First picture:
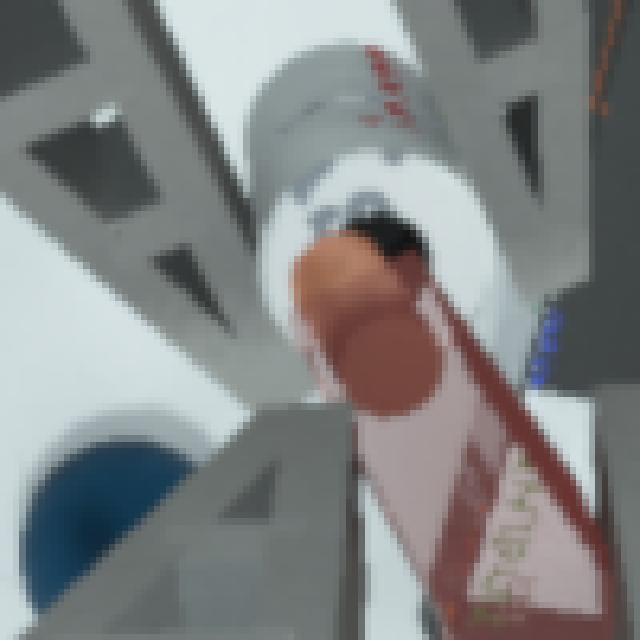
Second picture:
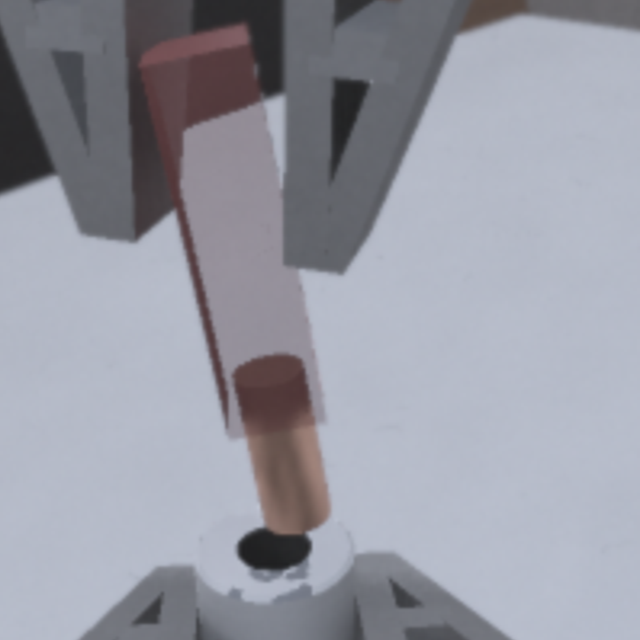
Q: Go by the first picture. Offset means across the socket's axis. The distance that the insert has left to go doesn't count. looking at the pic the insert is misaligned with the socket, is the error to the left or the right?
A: to the left

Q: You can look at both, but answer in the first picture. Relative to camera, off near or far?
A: Near

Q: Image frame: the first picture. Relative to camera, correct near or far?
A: Far

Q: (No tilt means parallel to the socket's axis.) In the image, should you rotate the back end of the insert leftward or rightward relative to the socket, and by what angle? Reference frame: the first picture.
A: Leftward, 7.6°

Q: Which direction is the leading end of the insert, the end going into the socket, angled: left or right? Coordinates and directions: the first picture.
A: left

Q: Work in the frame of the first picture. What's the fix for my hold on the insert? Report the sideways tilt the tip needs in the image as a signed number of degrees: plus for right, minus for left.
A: 7.6°

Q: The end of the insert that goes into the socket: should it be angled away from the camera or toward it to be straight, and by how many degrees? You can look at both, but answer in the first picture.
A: Away from the camera, 2.6°
